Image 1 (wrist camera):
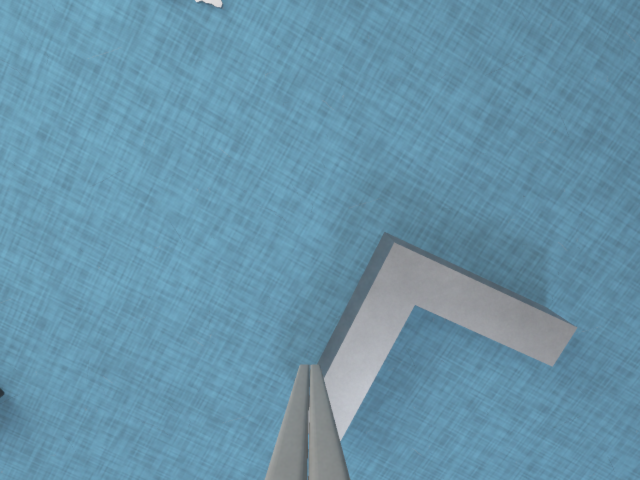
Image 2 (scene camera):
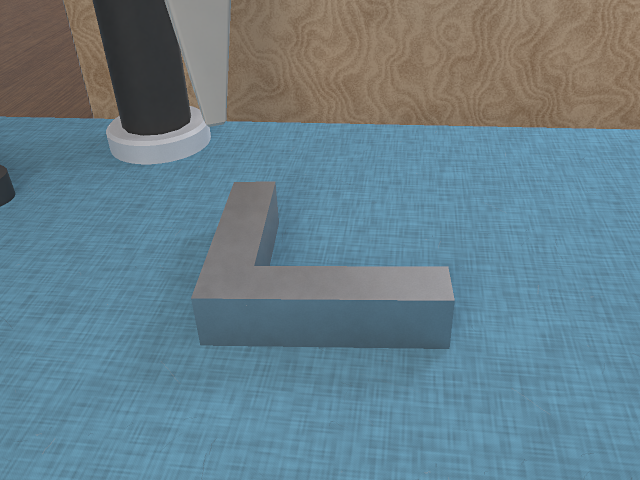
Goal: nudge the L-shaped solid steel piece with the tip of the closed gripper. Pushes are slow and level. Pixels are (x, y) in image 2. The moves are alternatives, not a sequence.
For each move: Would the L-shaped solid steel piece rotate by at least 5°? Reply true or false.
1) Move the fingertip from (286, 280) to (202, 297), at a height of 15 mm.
false
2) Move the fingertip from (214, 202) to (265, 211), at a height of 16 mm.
true
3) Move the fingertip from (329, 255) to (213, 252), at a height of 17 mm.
true
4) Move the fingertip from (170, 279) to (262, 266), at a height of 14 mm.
true
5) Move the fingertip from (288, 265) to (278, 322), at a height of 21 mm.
false
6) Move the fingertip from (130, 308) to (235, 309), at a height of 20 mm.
true
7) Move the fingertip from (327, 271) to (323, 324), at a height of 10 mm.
true
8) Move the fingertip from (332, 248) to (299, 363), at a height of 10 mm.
true
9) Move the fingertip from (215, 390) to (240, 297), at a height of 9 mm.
true
